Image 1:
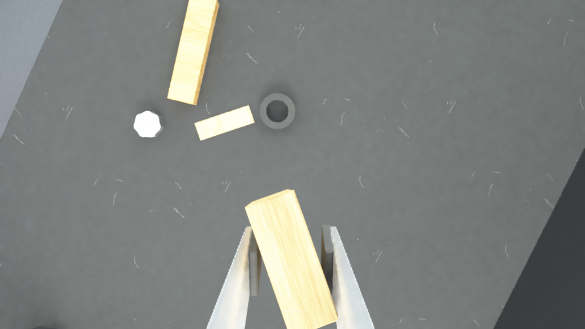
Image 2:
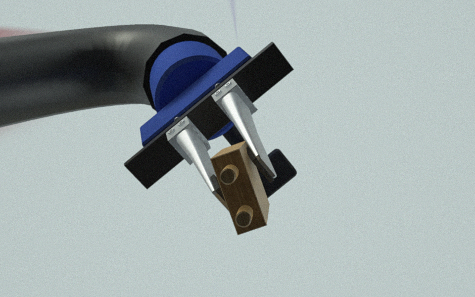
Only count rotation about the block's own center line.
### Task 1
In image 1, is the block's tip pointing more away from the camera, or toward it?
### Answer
away
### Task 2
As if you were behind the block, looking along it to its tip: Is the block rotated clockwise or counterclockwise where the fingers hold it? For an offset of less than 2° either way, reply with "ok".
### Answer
counterclockwise
